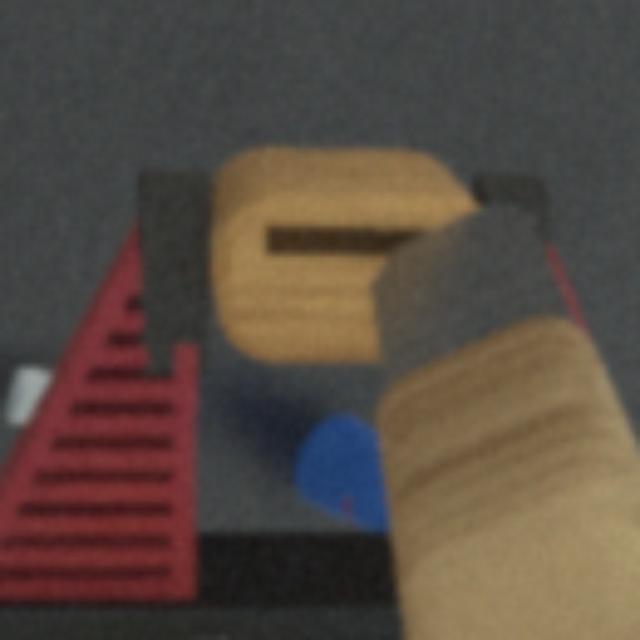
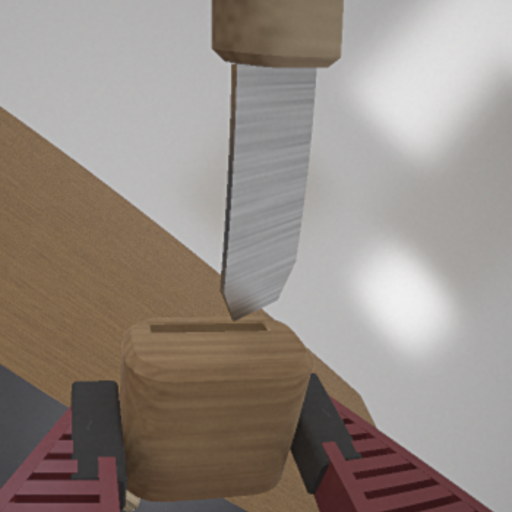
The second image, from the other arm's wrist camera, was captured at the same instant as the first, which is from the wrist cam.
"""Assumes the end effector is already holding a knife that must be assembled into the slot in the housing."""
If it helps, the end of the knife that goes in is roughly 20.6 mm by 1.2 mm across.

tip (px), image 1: [443, 227]
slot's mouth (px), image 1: [359, 242]
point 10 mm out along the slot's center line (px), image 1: [369, 263]
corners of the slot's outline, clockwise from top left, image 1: [265, 226], [452, 229], [450, 258], [264, 255]
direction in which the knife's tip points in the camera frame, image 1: [-0.03, -0.49, 0.87]
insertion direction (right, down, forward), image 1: [-0.10, -0.38, 0.92]
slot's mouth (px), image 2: [209, 326]
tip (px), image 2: [255, 309]
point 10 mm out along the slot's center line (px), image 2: [215, 278]
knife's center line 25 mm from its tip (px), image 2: [269, 191]
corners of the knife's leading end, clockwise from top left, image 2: [232, 320], [275, 299], [277, 300], [234, 321]
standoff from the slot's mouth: 2 mm
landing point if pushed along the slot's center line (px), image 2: [254, 319]
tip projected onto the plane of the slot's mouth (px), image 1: [440, 223]

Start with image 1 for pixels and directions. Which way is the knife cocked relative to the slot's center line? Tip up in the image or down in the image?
up

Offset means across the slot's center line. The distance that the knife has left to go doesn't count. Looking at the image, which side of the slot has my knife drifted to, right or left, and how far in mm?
Right, 10 mm

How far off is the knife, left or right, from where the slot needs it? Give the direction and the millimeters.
10 mm right

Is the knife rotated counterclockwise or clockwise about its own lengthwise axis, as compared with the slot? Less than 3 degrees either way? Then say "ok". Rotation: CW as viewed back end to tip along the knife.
counterclockwise

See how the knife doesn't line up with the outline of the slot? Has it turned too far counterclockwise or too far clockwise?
counterclockwise

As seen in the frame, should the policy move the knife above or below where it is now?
Below

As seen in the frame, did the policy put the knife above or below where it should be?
Above

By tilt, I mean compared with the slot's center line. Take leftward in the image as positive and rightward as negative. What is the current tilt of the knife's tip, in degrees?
-4.0°

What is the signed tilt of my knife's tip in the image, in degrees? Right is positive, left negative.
4.0°

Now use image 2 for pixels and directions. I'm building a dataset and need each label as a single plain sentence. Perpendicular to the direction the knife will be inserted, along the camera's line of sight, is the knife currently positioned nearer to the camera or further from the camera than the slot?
It is positioned further from the camera.

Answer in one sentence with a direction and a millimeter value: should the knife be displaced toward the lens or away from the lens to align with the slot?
It should be displaced 6 mm toward the lens.

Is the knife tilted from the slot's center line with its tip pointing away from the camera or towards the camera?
away

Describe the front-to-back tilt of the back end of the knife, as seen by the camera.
Leaning toward the camera
